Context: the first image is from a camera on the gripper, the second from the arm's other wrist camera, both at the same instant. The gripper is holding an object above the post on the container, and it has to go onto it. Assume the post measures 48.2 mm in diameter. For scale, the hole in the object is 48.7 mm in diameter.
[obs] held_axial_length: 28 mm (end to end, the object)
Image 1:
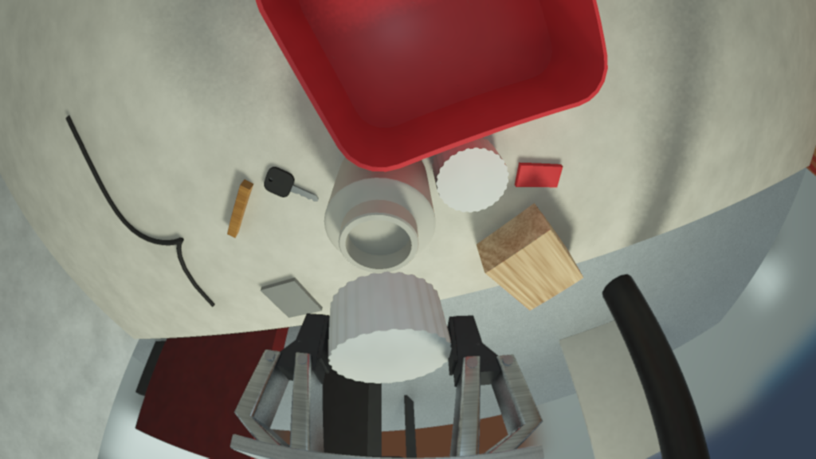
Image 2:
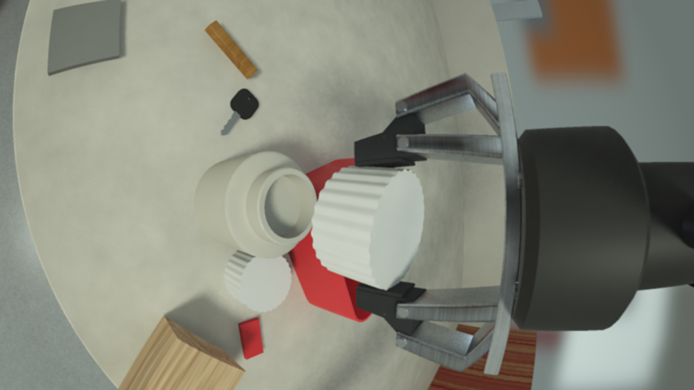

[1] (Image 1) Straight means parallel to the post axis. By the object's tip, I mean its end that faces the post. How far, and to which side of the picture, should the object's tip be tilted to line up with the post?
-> 5° to the right
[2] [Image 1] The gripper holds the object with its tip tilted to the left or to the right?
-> The tip is tilted to the left.
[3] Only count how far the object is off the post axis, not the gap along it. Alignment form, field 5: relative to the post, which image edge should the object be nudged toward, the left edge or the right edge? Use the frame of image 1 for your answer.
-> Left edge
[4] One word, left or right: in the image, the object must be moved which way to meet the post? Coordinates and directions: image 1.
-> left
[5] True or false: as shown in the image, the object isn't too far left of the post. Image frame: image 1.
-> True
